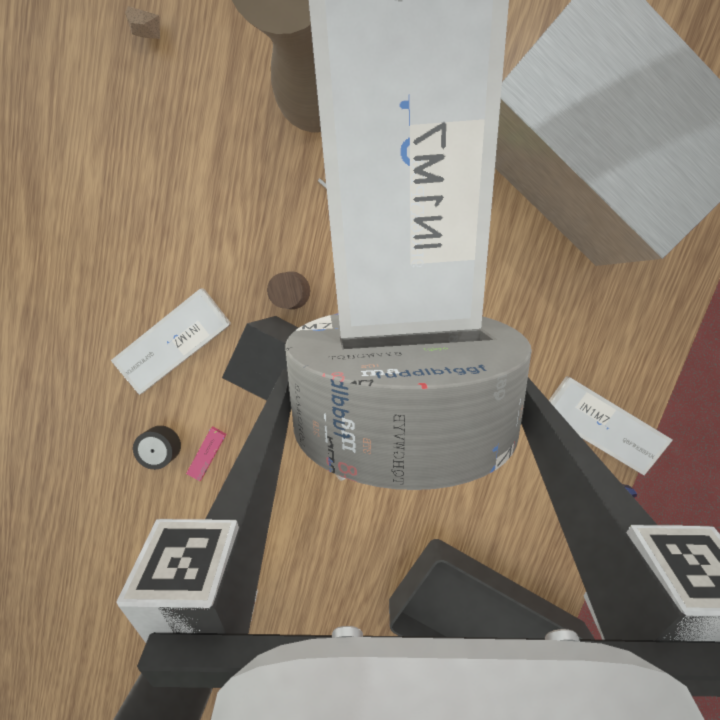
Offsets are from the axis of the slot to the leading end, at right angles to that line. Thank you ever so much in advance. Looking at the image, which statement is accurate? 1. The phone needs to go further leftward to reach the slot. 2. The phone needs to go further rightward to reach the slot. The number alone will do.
2
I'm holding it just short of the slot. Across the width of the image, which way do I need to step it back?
To the right.
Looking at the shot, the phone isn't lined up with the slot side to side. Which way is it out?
Left
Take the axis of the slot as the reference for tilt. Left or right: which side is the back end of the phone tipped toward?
Left
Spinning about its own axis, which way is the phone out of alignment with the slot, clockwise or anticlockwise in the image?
It's out clockwise.
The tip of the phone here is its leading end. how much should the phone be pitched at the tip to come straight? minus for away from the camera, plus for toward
+6.2°
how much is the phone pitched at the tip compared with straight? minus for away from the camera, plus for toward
-6.2°
